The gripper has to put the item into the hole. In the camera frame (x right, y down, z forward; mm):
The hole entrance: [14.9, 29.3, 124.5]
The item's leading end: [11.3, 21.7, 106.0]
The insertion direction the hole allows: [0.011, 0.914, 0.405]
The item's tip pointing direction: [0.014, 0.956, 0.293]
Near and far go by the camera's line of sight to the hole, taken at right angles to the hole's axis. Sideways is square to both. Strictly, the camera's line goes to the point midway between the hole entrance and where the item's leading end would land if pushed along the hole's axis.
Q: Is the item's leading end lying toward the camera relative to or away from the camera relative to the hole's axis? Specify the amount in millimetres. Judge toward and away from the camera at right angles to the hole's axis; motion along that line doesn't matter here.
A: toward, 14 mm

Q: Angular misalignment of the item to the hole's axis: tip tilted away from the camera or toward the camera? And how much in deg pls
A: toward, 6.8°

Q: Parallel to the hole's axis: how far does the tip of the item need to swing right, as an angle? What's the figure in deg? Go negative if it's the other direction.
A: -1.1

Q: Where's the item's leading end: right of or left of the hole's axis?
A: left
